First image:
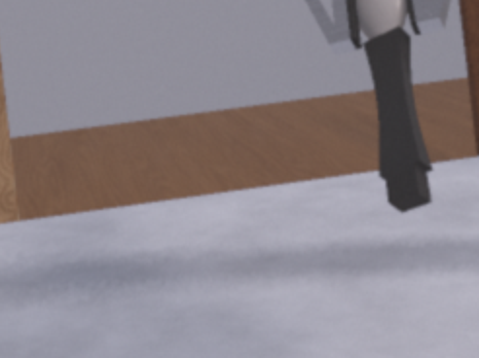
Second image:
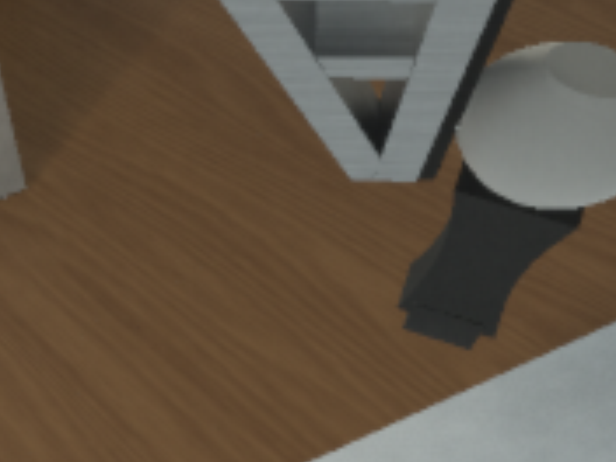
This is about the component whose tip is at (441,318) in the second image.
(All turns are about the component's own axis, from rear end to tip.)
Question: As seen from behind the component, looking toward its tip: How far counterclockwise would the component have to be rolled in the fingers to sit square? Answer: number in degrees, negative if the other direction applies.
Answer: 17
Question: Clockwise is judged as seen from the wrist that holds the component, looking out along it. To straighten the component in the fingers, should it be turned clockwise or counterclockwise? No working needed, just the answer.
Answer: Counterclockwise
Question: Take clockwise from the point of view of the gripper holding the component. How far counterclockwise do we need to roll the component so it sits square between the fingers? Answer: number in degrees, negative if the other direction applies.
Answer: 17
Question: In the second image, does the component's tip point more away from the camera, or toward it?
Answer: Away
